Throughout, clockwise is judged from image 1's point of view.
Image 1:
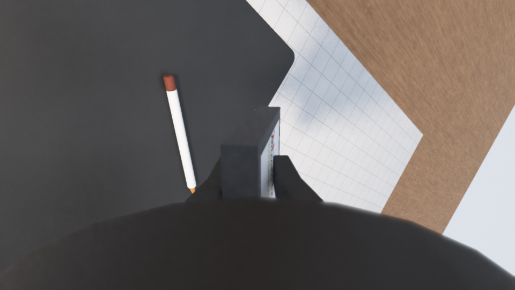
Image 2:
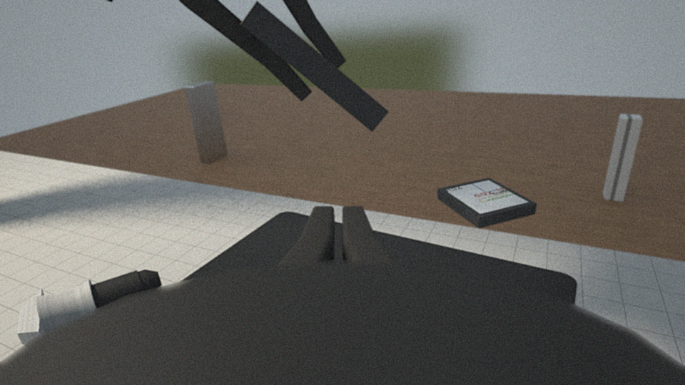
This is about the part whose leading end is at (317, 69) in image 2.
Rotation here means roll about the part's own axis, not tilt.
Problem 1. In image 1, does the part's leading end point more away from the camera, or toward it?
Away

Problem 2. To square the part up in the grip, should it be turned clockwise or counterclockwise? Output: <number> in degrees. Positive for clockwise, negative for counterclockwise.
-10

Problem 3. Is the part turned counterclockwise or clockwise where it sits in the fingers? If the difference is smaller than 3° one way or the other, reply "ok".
Clockwise

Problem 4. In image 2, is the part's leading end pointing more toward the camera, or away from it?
Toward
